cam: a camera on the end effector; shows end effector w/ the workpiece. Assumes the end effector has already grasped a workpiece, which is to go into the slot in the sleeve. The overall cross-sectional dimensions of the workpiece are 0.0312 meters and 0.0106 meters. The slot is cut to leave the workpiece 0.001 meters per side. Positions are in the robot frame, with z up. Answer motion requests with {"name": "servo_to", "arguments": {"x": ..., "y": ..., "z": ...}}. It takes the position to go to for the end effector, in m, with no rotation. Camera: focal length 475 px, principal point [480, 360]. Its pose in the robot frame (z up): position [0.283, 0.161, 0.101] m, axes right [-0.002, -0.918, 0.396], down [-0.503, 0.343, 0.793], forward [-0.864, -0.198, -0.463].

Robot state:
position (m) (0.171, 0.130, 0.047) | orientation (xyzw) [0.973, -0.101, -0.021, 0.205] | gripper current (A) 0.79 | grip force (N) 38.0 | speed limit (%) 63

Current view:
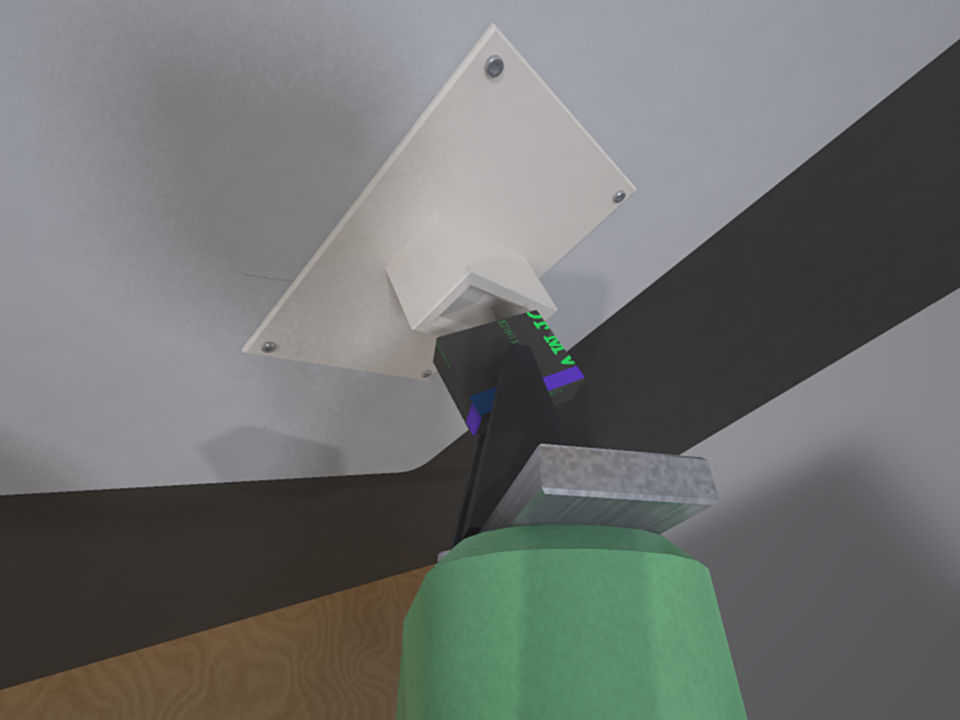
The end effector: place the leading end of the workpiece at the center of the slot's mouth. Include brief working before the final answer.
Now at (0.171, 0.130, 0.047)
Move by (-0.006, -0.005, -0.007)
x: 0.171 - 0.006 = 0.165
y: 0.130 - 0.005 = 0.125
z: 0.047 - 0.007 = 0.040
=> {"name": "servo_to", "arguments": {"x": 0.165, "y": 0.125, "z": 0.040}}
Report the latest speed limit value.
63%
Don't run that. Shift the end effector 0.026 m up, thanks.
{"name": "servo_to", "arguments": {"x": 0.171, "y": 0.130, "z": 0.073}}
